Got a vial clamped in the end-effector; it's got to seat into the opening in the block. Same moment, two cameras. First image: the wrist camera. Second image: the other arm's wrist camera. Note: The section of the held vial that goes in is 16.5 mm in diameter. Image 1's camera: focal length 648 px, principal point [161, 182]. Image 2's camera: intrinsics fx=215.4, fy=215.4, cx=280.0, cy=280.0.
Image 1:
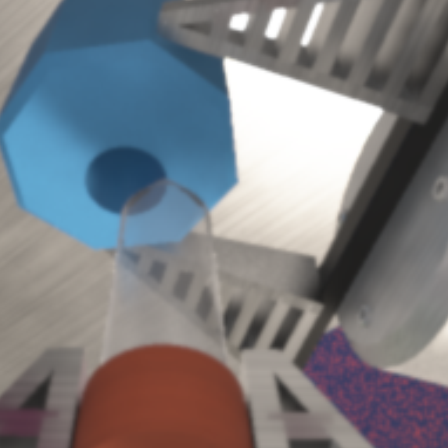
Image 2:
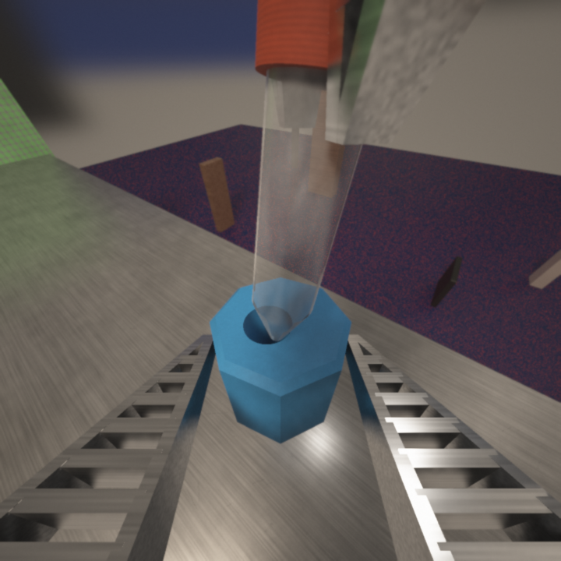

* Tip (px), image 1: [166, 187]
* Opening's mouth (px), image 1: [126, 182]
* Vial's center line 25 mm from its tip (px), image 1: [165, 255]
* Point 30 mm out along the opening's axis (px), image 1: [116, 281]
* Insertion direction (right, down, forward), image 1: [0.01, -0.56, 0.83]
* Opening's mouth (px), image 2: [267, 323]
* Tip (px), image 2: [276, 335]
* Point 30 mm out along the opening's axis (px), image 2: [263, 248]
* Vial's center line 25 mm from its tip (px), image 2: [288, 268]
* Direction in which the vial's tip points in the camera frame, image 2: [-0.13, 0.79, 0.60]
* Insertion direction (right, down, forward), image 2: [0.00, 0.78, 0.63]
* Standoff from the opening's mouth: 0.004 m
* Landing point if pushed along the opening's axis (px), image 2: [276, 342]
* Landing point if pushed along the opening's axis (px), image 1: [166, 177]
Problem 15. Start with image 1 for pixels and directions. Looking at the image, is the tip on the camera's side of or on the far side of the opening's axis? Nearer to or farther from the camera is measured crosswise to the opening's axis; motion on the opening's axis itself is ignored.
Camera's side
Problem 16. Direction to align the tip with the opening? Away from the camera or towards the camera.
Away
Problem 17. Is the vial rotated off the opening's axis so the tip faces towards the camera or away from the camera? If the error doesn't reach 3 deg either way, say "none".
Away
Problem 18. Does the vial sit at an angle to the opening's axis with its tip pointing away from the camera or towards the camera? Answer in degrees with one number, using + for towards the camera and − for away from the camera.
-8
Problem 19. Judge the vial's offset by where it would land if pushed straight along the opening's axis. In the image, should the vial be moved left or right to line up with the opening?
Left
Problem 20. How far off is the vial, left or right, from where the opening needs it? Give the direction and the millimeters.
8 mm right
